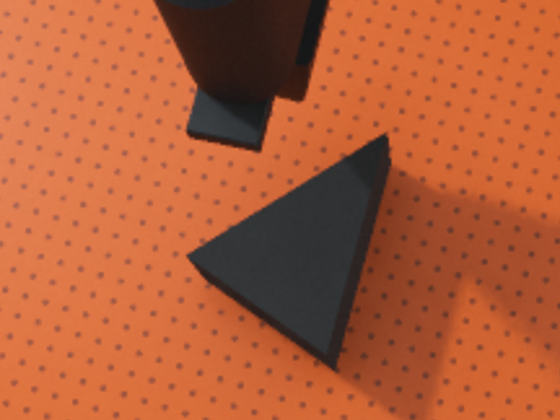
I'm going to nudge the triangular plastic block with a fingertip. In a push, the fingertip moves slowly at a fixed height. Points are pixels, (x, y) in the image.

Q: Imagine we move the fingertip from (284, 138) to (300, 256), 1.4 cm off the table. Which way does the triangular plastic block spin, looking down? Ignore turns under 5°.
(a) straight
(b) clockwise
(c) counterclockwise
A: a
